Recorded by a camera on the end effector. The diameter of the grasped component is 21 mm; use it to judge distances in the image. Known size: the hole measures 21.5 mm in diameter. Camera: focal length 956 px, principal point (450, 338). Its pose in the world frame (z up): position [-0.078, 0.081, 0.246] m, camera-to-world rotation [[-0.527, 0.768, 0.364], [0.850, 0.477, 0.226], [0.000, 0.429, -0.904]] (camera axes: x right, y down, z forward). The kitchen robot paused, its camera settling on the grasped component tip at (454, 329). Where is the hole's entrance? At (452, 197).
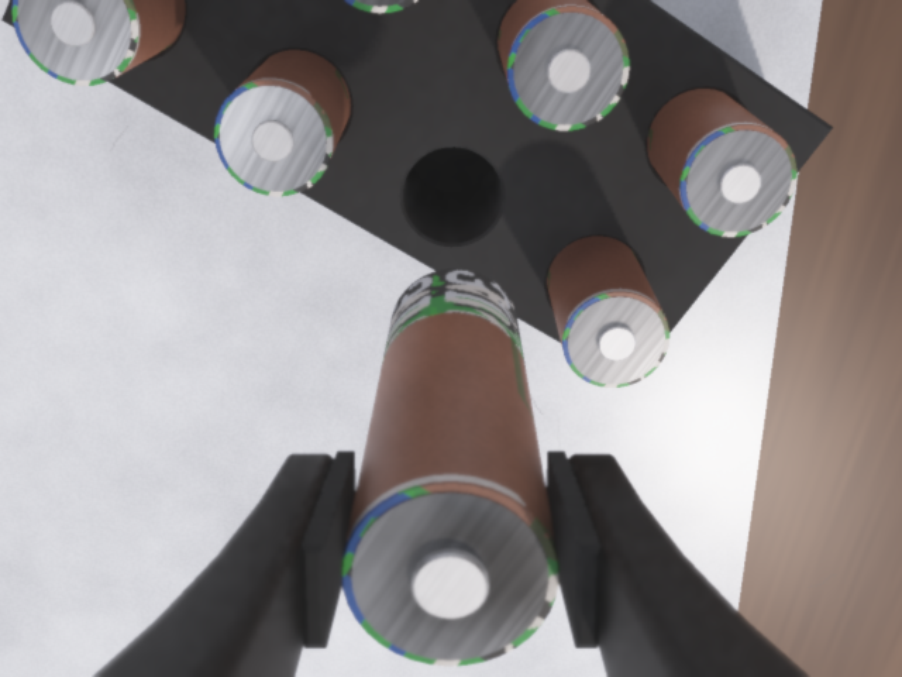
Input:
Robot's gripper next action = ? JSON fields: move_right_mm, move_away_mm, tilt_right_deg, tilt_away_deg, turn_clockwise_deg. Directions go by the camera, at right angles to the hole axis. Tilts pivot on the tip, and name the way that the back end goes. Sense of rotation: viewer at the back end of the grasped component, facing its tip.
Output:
{"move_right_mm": -0.1, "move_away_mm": -5.3, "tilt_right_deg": 0, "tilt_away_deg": 5, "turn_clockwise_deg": 0}

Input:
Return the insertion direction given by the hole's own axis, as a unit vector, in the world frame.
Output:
[0.00, 0.00, -1.00]

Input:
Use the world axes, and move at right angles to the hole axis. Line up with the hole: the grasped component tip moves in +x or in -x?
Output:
-x

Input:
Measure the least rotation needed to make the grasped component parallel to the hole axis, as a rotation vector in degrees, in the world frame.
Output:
[-3, 4, 0]
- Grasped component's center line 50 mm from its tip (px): (451, 477)
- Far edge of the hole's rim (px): (453, 244)
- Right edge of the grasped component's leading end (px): (518, 329)
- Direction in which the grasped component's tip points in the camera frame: [0.01, -0.35, 0.94]
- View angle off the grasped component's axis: 20°
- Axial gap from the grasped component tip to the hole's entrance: 56.2 mm
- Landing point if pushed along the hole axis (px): (453, 220)
